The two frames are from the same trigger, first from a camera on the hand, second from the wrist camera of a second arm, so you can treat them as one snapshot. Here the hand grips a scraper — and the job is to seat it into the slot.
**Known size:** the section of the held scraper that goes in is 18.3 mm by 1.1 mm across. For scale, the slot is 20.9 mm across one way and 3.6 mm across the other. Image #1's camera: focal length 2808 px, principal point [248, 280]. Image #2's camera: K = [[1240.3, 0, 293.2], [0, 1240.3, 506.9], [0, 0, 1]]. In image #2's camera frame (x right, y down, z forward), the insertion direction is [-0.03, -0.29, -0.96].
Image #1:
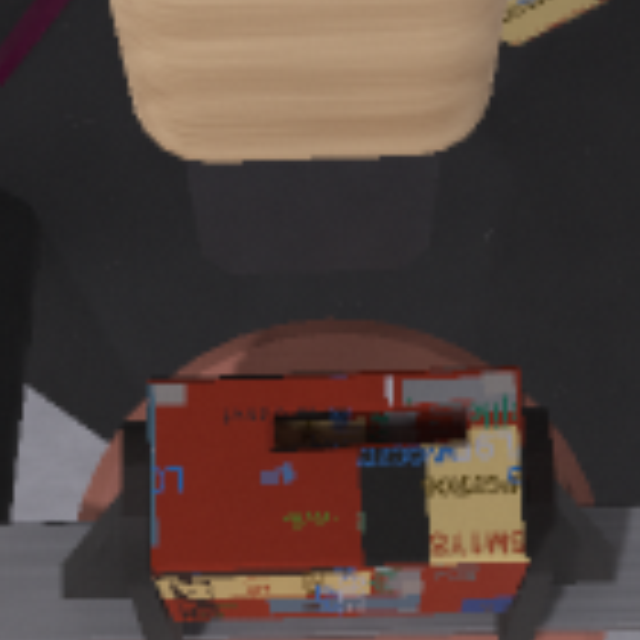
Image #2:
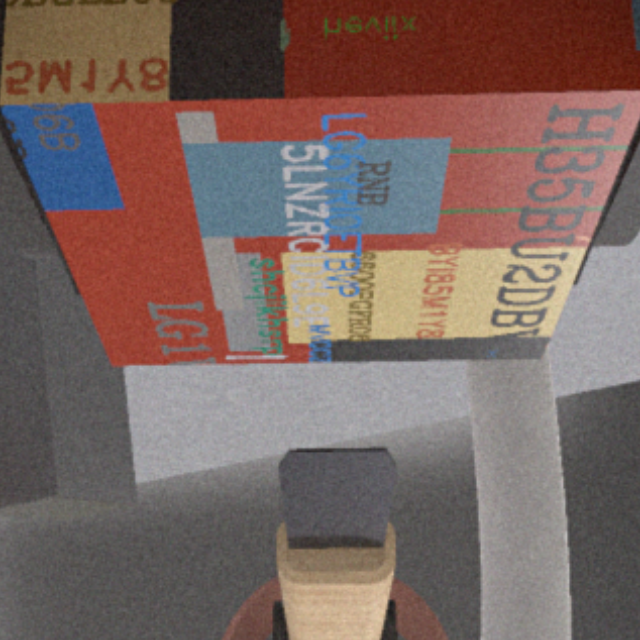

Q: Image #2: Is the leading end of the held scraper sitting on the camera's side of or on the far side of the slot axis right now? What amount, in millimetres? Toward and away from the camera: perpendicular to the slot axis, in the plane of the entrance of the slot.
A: far side, 0.2 mm
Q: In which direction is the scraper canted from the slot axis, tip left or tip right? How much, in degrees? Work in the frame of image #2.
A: right, 0.1°
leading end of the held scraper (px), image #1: [315, 268]
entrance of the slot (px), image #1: [371, 426]
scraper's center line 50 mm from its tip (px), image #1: [311, 84]
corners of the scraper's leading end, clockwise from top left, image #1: [229, 267], [401, 262], [401, 268], [230, 274]
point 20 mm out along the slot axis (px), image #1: [373, 387]
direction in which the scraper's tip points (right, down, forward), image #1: [0.03, 0.24, 0.97]
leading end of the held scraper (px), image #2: [337, 449]
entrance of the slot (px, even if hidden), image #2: [285, 223]
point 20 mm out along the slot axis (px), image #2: [291, 312]
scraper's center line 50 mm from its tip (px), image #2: [336, 538]
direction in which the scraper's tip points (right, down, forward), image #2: [-0.03, -0.29, -0.96]
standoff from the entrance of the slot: 67.9 mm
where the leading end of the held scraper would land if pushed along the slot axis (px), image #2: [340, 219]
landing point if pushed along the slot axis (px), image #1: [321, 425]
